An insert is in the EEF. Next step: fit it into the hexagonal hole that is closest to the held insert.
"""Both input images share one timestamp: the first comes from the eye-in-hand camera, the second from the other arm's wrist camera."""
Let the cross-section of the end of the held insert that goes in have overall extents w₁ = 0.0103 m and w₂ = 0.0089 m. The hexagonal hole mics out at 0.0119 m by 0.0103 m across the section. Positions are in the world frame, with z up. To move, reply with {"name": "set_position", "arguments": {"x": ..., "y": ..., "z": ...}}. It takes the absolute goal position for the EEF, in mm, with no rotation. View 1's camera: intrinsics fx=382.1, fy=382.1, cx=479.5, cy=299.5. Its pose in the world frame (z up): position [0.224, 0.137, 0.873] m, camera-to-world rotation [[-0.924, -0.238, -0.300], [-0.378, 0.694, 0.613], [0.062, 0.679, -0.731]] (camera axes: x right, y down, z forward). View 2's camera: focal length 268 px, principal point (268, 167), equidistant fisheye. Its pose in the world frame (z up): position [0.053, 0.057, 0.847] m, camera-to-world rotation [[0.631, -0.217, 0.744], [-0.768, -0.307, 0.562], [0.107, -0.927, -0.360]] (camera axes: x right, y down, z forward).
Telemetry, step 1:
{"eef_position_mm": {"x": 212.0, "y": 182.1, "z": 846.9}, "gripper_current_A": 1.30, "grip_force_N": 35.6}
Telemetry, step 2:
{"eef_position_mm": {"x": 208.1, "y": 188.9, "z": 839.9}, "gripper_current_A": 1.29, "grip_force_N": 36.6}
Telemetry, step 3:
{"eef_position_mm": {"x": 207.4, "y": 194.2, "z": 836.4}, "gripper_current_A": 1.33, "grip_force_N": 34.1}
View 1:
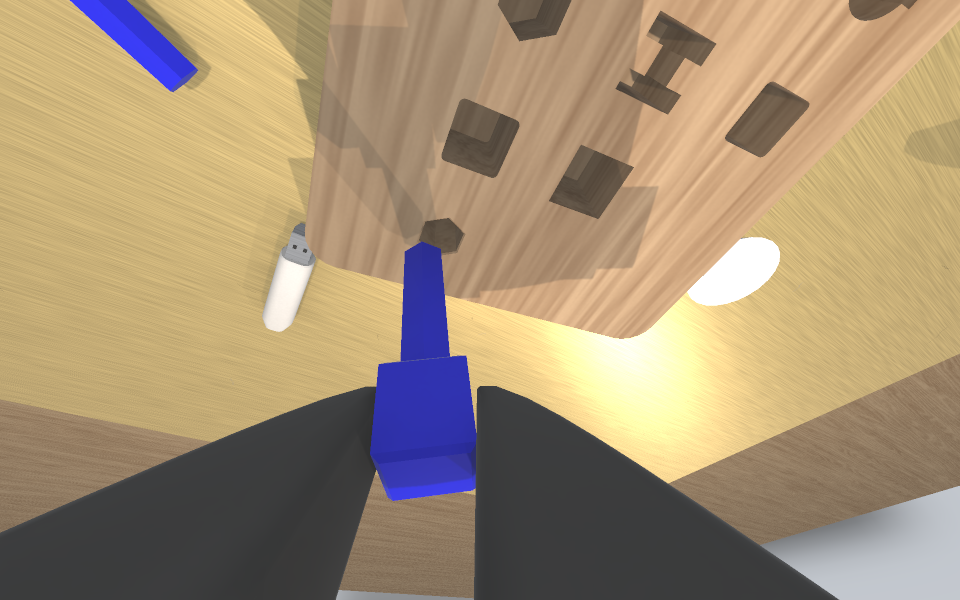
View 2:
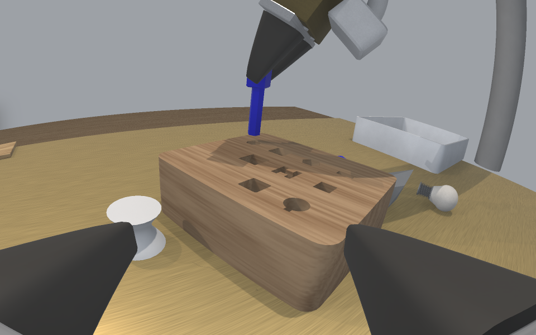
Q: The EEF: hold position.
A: {"name": "set_position", "arguments": {"x": 207.4, "y": 194.2, "z": 836.4}}

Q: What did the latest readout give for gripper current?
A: 1.33 A

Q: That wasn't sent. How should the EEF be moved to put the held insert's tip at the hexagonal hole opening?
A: {"name": "set_position", "arguments": {"x": 204.2, "y": 190.4, "z": 830.7}}

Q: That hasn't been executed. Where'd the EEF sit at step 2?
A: {"x": 208.1, "y": 188.9, "z": 839.9}
